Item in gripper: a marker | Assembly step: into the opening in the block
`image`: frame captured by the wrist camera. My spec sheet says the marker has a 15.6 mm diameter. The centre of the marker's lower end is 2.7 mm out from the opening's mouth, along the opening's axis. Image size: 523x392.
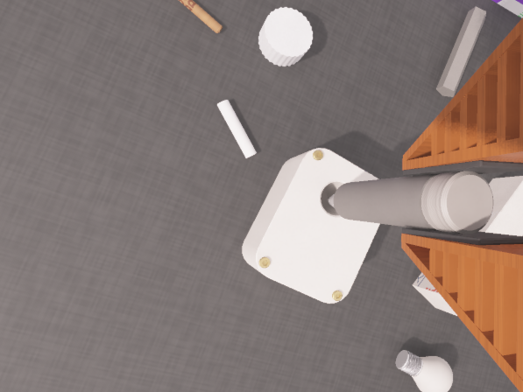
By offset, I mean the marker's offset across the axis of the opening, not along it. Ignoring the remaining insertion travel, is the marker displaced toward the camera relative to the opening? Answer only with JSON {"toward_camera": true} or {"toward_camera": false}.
{"toward_camera": true}
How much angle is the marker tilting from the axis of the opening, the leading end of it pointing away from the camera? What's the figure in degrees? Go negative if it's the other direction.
1
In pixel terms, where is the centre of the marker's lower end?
(328, 200)
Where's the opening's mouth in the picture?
(337, 198)
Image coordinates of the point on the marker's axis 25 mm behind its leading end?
(346, 200)
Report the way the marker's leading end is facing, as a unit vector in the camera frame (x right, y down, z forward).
[-0.38, -0.01, 0.93]
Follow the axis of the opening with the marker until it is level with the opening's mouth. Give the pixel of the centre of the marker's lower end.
(326, 200)
